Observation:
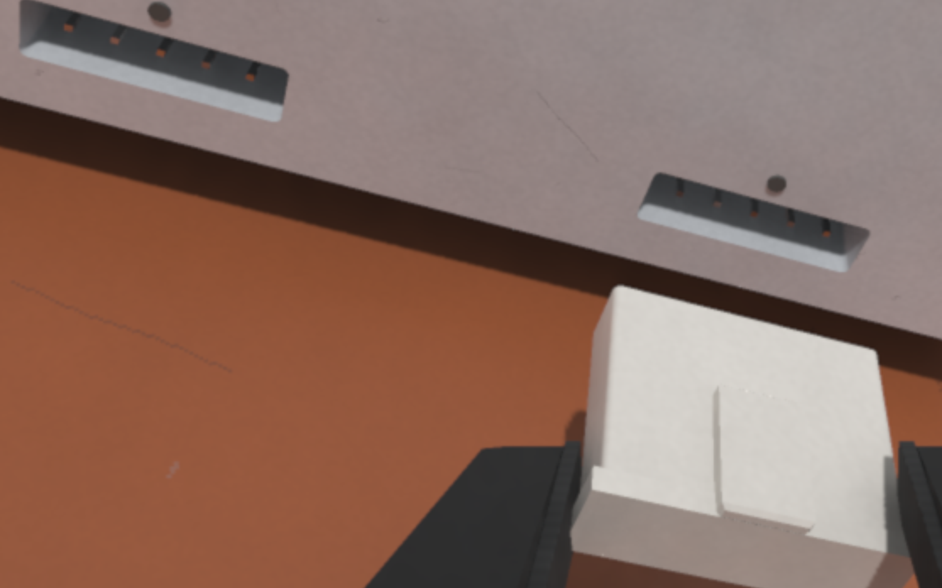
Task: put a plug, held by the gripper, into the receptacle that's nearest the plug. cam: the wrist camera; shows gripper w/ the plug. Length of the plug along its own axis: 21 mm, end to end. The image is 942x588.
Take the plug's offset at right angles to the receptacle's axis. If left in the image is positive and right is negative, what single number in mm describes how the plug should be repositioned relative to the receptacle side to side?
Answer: -2.0 mm

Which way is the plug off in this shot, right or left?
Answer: It's off to the left.

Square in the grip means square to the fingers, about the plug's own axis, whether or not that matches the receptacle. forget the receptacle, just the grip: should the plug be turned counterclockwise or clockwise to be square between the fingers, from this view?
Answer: counterclockwise

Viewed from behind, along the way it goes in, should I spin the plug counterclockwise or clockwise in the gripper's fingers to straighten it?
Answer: counterclockwise

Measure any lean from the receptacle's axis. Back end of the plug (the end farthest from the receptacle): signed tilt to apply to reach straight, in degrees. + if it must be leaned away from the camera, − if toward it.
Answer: 2.4°

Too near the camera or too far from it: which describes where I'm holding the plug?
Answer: Too near the camera.

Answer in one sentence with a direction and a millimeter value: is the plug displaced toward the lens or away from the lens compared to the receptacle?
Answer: It is displaced 8.6 mm toward the lens.
